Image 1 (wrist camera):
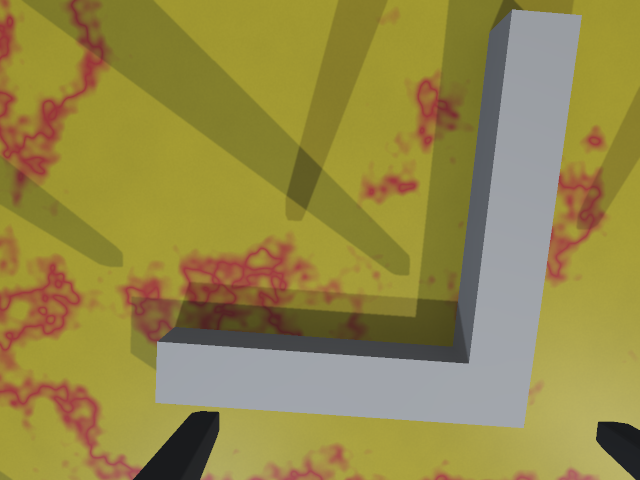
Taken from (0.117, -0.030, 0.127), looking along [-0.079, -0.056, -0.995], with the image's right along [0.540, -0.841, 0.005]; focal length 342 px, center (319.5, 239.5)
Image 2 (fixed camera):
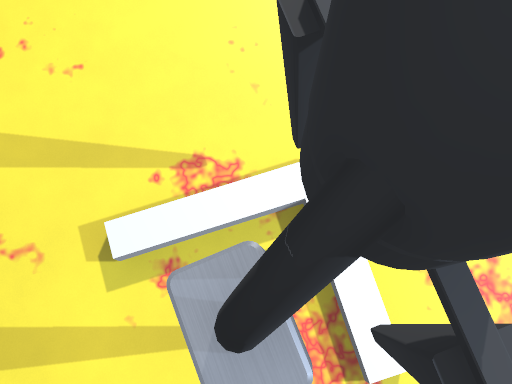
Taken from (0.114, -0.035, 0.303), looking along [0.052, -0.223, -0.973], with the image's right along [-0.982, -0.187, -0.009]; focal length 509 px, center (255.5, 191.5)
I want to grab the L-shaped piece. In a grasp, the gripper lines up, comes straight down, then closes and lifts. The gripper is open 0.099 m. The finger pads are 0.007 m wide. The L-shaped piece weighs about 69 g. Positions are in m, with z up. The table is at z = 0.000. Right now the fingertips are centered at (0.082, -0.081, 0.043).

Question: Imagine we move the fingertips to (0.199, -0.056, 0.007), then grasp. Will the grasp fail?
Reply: No

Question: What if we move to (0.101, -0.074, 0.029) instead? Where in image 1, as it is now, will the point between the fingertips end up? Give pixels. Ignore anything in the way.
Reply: (413, 334)

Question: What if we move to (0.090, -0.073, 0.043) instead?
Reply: (400, 387)
